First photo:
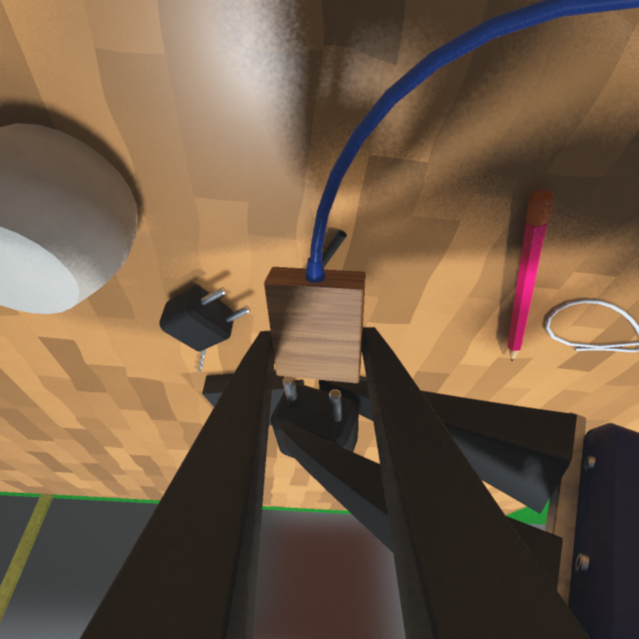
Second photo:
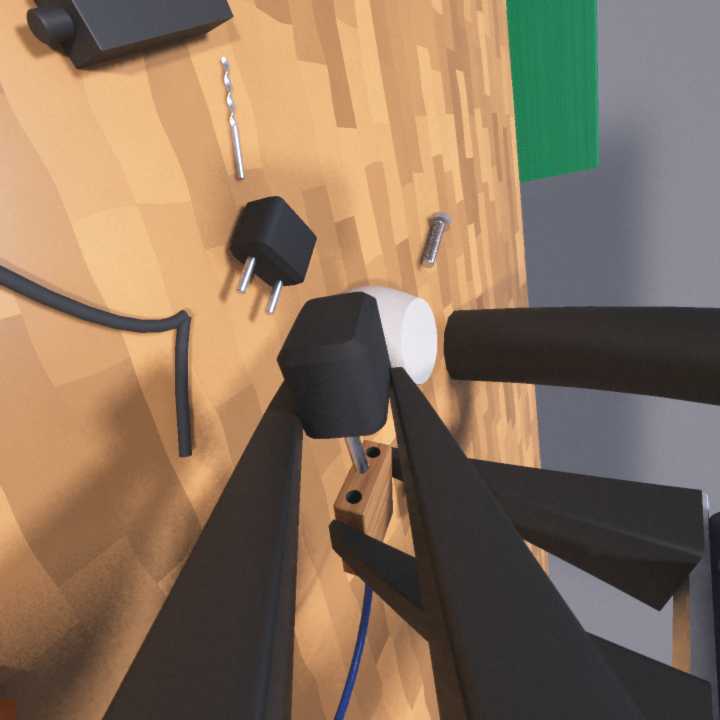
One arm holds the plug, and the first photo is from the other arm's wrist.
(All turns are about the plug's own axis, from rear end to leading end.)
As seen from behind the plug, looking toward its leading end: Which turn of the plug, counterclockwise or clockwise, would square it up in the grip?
Counterclockwise
